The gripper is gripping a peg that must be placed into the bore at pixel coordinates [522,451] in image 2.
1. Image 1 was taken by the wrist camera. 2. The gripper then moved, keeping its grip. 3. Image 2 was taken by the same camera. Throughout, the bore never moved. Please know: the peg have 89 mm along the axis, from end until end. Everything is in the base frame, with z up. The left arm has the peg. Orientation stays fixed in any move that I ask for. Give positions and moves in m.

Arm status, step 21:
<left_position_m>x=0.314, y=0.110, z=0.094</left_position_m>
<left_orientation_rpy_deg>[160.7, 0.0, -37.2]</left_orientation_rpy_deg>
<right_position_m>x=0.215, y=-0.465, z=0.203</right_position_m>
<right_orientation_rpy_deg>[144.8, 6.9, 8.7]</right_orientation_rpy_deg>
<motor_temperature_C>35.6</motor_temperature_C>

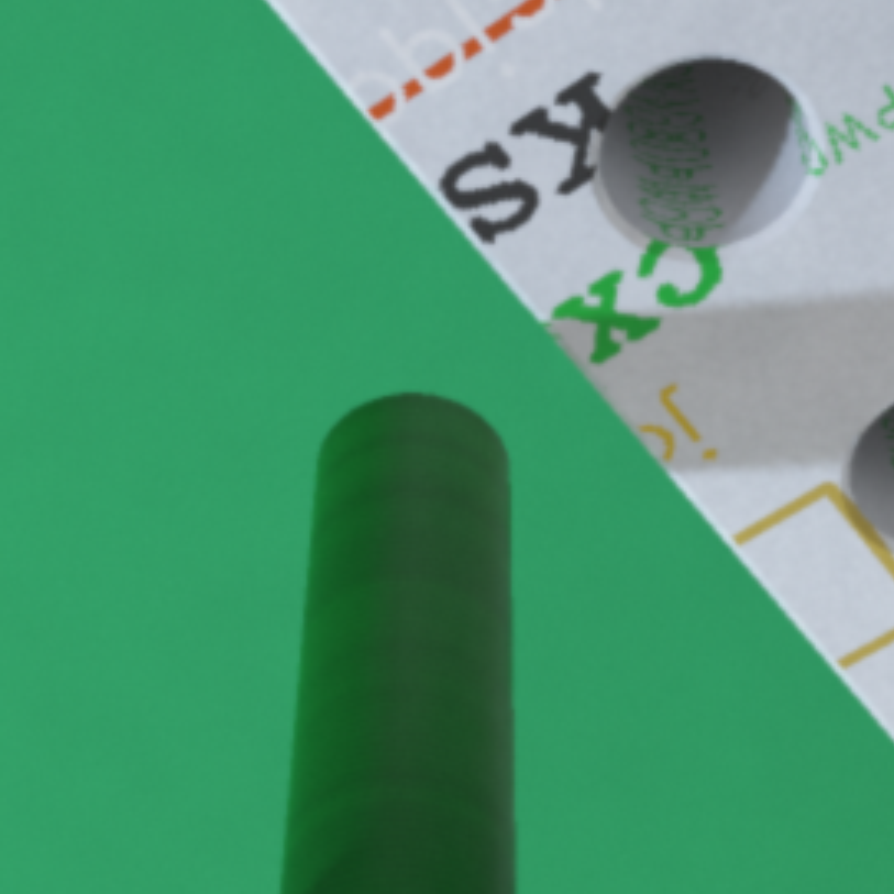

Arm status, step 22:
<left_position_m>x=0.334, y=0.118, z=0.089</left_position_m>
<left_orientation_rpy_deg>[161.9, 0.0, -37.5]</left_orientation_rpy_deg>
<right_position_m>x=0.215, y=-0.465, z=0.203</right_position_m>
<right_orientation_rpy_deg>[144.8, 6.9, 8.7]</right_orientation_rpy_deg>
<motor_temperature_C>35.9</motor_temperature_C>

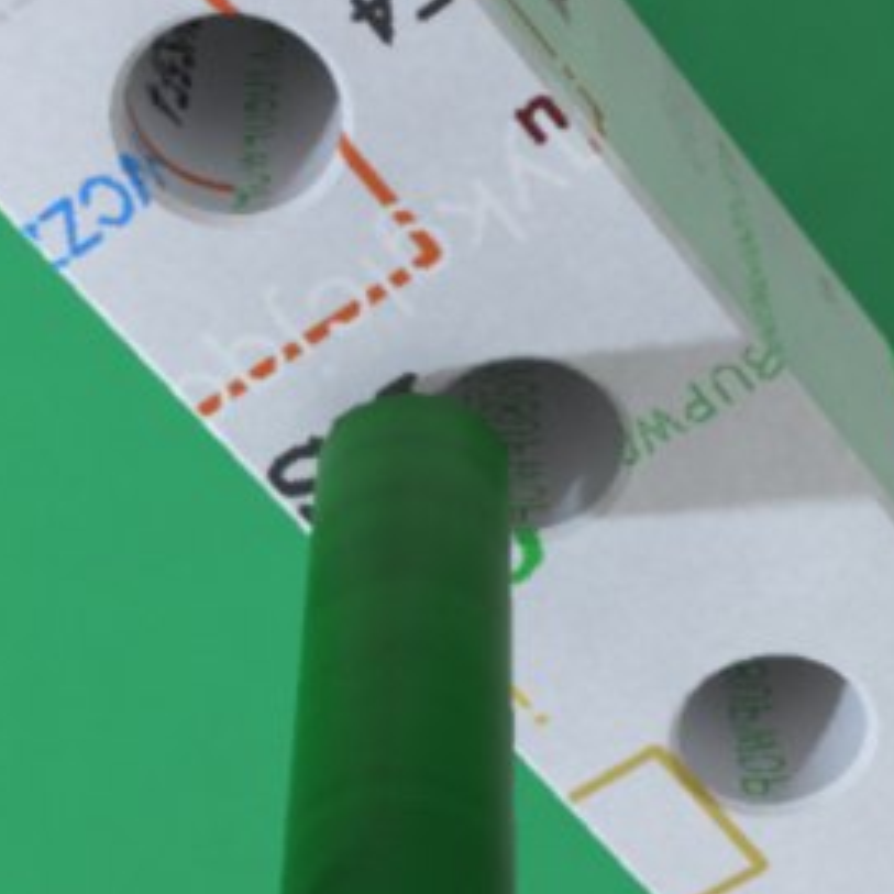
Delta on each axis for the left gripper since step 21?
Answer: x=0.020, y=0.008, z=-0.005
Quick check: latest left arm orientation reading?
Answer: [161.9, 0.0, -37.5]
